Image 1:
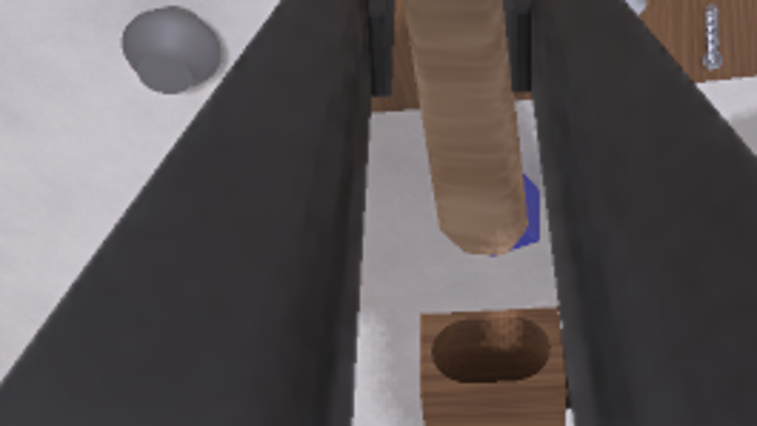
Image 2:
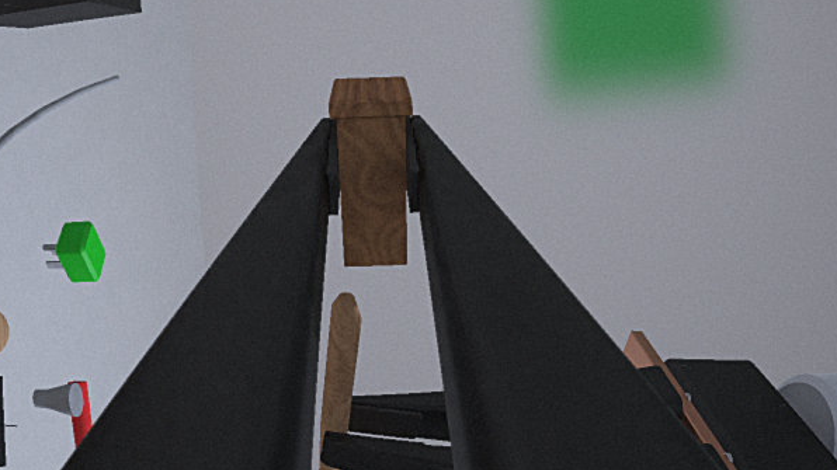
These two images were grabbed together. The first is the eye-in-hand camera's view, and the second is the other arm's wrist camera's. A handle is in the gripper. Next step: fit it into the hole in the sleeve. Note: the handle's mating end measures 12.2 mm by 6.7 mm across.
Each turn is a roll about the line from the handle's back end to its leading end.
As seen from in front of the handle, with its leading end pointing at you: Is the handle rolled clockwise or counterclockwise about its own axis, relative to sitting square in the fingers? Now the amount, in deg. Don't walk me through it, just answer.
counterclockwise, 13.7°
